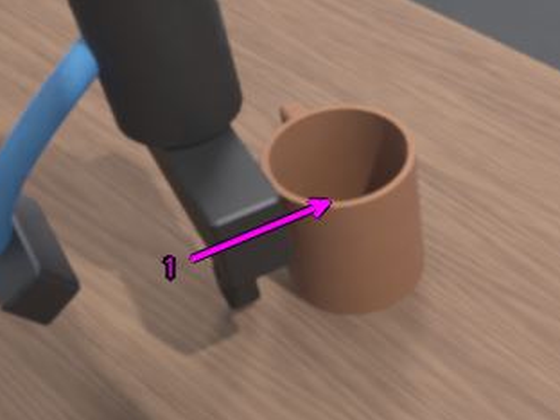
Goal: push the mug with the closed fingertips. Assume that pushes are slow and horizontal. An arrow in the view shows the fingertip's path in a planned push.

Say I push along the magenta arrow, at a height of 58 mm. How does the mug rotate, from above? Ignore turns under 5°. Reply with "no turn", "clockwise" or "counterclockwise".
counterclockwise

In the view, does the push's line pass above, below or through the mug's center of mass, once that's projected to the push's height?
Below it

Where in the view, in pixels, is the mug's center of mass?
[344, 213]

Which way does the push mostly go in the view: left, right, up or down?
right

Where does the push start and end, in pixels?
From [192, 258] to [326, 202]
